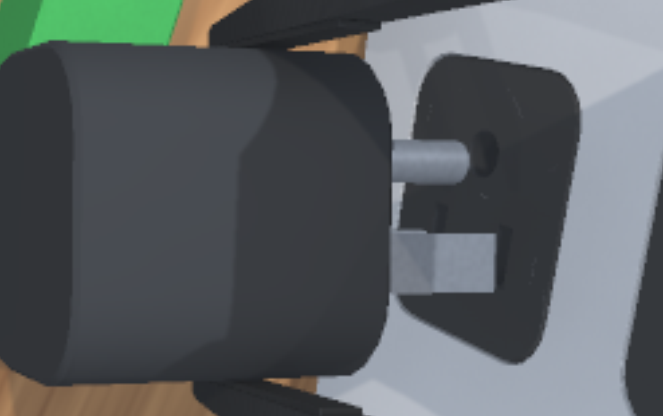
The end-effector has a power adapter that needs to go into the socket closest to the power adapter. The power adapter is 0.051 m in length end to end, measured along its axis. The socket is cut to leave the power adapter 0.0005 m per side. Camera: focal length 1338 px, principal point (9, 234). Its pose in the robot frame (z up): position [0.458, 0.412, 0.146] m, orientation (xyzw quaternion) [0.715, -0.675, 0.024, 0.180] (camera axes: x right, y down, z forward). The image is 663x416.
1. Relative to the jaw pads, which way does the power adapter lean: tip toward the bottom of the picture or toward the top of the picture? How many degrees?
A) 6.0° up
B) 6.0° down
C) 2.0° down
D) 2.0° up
D
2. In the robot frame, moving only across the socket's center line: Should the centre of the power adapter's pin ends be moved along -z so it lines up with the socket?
yes
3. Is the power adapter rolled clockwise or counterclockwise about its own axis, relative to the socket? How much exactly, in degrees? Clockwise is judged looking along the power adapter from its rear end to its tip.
counterclockwise, 11.1°
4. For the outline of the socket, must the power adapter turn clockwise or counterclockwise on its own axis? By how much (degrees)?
clockwise, 11.1°
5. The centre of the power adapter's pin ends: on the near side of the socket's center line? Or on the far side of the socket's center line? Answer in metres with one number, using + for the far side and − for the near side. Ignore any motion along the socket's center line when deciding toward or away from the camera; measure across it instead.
-0.0072
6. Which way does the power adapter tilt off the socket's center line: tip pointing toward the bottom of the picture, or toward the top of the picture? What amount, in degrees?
up, 1.6°
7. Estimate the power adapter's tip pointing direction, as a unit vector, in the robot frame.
[0.03, -1.00, 0.00]
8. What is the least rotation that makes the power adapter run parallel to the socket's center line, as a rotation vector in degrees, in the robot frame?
[0, 0, -2]
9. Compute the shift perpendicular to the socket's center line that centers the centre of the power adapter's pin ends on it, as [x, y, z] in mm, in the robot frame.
[0.1, 0.0, -7.3]
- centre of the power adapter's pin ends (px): (458, 214)
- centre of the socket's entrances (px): (475, 202)
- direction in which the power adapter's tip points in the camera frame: [0.96, 0.00, 0.28]
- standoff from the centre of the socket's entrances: 0.0073 m
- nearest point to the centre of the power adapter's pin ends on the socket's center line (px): (422, 200)
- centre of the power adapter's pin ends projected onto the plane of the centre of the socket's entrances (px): (513, 216)
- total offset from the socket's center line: 0.0073 m
